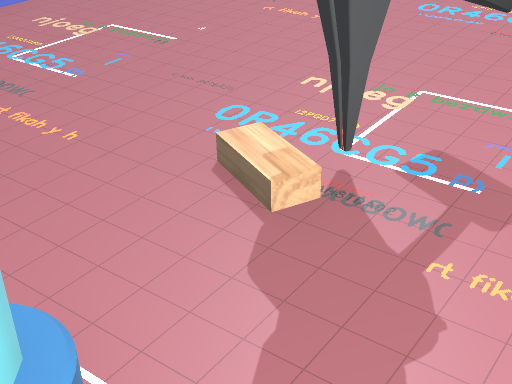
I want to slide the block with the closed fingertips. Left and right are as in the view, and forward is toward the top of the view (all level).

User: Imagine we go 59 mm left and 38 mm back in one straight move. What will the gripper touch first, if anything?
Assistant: The block
